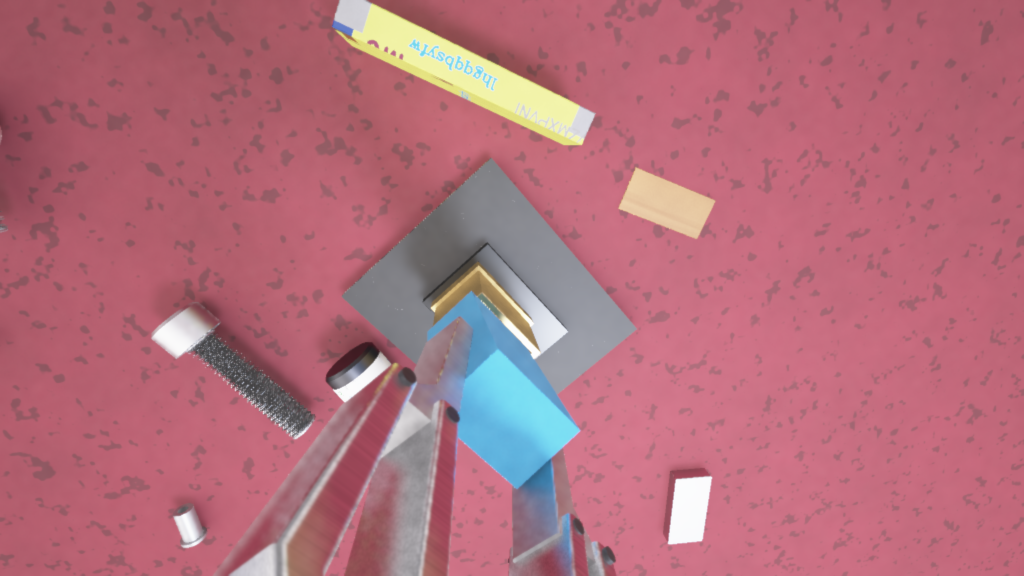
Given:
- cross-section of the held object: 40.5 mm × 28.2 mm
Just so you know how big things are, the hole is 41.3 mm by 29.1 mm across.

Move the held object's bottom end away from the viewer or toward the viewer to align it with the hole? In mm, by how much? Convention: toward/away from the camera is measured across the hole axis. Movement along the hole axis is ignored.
12 mm away
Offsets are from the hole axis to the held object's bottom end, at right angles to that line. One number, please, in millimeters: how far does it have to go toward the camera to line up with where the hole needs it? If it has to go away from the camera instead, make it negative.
-12 mm
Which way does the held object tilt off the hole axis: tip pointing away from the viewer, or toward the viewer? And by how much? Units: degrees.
4 degrees away
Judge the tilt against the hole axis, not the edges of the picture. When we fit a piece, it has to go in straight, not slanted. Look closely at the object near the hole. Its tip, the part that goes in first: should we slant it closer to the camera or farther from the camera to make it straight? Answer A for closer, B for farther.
A
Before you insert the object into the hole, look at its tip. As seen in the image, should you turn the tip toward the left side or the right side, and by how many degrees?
The right side, 5 degrees
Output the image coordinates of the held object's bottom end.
(478, 340)
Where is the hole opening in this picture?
(487, 344)
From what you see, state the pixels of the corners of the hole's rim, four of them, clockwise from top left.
(440, 336), (481, 300), (532, 353), (492, 386)
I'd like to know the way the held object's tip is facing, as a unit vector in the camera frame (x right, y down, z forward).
[-0.19, -0.22, 0.96]
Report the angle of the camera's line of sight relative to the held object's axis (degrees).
20
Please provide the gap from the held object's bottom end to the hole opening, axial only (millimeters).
20
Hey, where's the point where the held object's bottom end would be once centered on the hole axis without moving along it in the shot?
(489, 361)
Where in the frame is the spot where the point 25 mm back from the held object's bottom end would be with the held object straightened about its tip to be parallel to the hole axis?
(480, 363)
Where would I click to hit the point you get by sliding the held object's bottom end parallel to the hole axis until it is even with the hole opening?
(477, 324)
